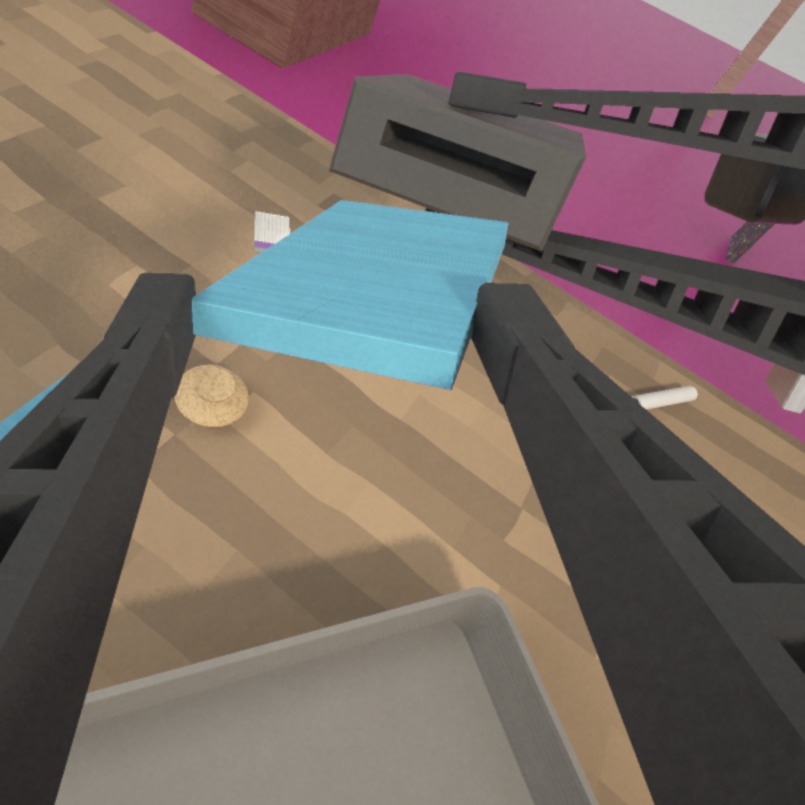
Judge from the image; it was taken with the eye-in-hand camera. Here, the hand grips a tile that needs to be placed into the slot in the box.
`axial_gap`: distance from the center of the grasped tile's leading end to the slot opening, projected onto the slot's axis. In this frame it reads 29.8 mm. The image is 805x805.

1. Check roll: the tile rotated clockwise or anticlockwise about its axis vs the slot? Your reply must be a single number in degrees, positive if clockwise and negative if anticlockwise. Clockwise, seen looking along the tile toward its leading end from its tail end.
-13
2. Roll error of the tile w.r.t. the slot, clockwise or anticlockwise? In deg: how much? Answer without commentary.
13° anticlockwise
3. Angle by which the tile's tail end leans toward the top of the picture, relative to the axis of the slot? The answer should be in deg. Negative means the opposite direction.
-1
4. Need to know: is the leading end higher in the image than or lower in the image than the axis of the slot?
Lower
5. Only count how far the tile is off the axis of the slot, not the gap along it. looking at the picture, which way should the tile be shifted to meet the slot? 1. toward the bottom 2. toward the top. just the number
2
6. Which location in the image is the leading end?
(420, 222)
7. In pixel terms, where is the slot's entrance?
(455, 157)
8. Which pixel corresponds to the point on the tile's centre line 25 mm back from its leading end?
(398, 247)
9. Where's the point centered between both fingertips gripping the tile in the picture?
(336, 307)
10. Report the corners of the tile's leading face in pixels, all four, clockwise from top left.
(341, 199), (508, 222), (504, 246), (340, 222)
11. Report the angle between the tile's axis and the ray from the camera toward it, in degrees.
18
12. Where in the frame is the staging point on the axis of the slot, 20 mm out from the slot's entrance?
(444, 166)
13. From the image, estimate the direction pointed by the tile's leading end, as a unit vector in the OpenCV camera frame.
[0.34, -0.41, 0.85]
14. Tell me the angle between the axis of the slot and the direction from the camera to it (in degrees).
11
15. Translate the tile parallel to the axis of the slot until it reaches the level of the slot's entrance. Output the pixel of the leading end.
(439, 202)
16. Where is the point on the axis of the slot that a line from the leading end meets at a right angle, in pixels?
(438, 171)
